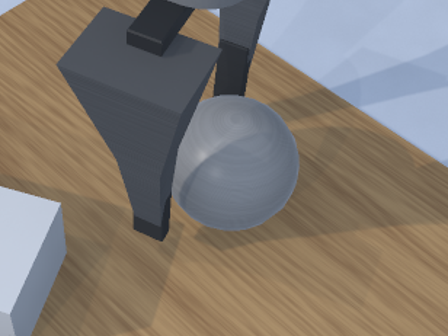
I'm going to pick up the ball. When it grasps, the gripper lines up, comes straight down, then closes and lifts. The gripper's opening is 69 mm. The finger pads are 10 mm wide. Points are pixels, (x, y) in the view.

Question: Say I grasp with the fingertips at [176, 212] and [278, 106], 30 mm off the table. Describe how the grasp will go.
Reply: It's held firmly, and lifts cleanly.
